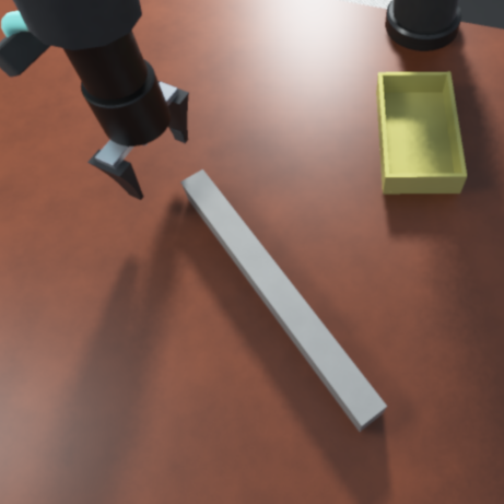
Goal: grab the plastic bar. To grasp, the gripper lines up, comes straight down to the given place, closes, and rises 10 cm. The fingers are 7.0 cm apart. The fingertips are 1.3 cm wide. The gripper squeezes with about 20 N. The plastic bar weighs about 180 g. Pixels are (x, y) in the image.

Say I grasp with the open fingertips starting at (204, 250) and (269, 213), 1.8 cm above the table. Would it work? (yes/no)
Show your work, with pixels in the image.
Way in: clear.
The fingers overlap it by 1.2 cm from their tips.
Width at the pads: 2.4 cm
Once gripped, the pads press on it head-on.
Weight: about 180 g
Center of mass: (273, 288), 6.7 cm horizontally from the middle of where it's gripped
The pads can hold that.
Answer: yes
